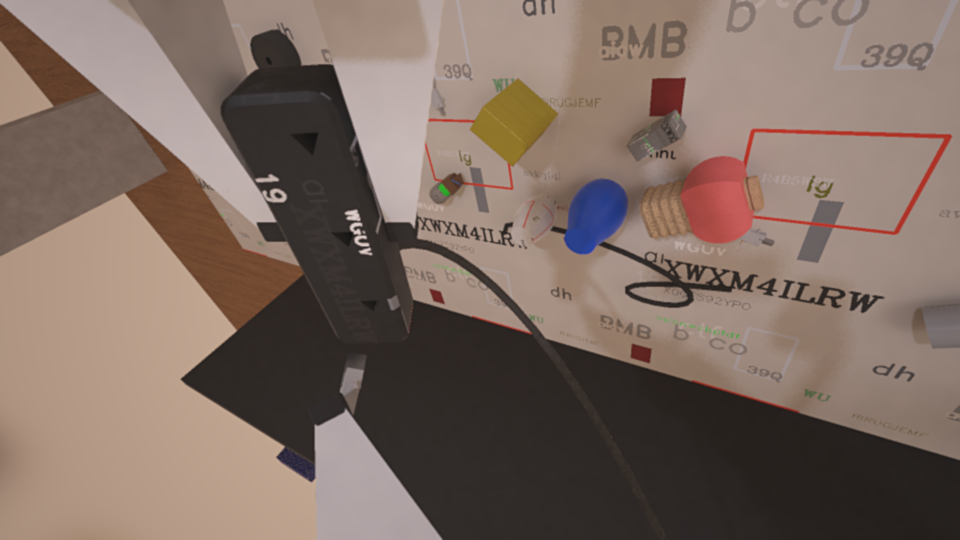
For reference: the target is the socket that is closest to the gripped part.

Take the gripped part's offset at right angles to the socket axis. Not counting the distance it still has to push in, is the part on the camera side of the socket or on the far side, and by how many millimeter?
On the far side, 7.4 mm.
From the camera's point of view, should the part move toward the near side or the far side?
Toward the near side.
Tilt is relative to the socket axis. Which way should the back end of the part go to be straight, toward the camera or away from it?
Away from the camera, by 3°.
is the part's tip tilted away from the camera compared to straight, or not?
yes
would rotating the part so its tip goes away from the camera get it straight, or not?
no
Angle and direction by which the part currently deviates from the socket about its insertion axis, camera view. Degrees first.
25° clockwise
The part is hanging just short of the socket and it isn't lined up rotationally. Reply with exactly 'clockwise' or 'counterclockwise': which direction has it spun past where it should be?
clockwise
